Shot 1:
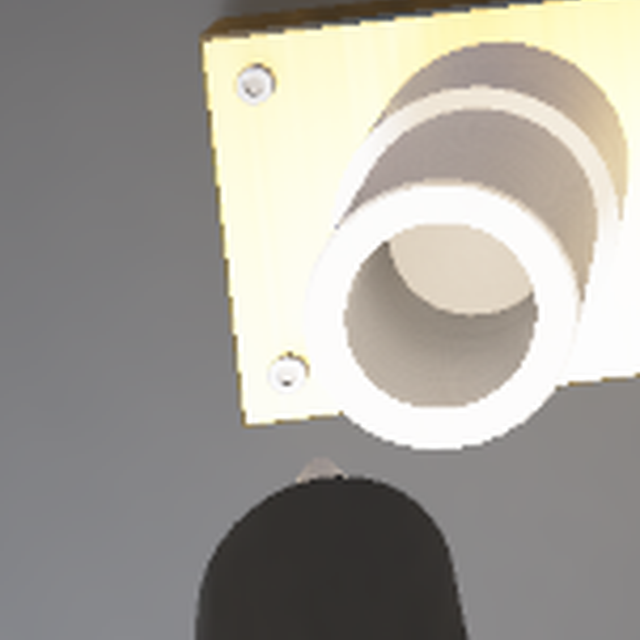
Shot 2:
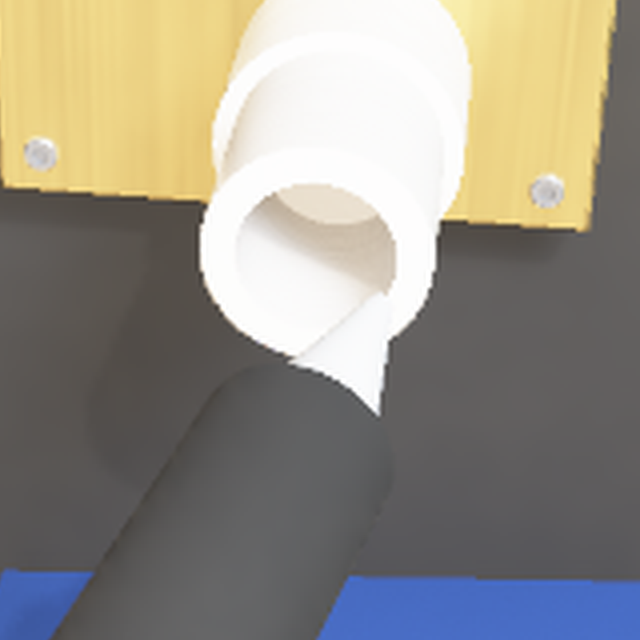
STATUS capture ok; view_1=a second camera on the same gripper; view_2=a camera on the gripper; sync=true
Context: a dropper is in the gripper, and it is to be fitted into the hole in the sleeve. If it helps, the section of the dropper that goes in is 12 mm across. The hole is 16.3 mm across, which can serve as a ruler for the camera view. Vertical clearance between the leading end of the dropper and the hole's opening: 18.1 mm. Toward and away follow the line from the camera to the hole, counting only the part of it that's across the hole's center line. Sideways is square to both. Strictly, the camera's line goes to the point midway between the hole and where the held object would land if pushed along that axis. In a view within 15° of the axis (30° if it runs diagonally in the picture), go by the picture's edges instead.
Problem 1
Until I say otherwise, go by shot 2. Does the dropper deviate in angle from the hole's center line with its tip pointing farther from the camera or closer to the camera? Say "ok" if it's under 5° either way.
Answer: ok

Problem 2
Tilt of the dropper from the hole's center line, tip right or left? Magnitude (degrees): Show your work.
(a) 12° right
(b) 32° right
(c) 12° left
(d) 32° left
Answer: Tip at (380, 305)
30 mm back along its center line: (276, 485)
If it were straight, that would be at (354, 487)
The difference has a component of 76.5 px left
At about 12.66 px/mm, that's 76.5 / 12.66 = 6.0 mm
Its back end leans asin(6.0 / 30) = 12° that way, so its tip points right
Answer: a

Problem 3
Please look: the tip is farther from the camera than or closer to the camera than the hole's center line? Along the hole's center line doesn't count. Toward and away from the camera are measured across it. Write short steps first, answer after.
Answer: Shot 2: tip at (380, 305), hole at (315, 258)
Shot 1: tip at (319, 472), hole at (441, 315)
Let g be the gap along the axis, d the offset away from shot 2's camera, and s the offset to the right in shot 2
s ≈ 6.8 mm
In shot 2 it looks 3.0 mm out along the axis: 0.47 g + 0.88 d - 0.03 s = 3.0
In shot 1 it looks 13.7 mm out along the axis: 0.34 g - 0.88 d + 0.34 s = 13.7
Solving: g = 18.0 mm, d = -6.0 mm
Answer: Closer

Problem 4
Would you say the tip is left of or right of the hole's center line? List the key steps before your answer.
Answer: Tip at (380, 305), hole at (315, 258)
Gap along the axis ≈ 18.1 mm
Pushed straight in, it lands at (393, 216)
Its miss has a component of 69.5 px right
Scale that way ≈ 10.21 px/mm
Offset = 69.5 / 10.21 = 6.8 mm
Answer: Right
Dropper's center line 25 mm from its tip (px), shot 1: (327, 601)
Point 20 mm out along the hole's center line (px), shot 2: (294, 359)
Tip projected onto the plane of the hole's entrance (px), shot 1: (359, 386)

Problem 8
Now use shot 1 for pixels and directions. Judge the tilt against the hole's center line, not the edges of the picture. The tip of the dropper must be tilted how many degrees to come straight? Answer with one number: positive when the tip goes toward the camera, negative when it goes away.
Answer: +7°

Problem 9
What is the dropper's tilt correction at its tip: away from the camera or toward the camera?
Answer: The tip needs 7° toward the camera.
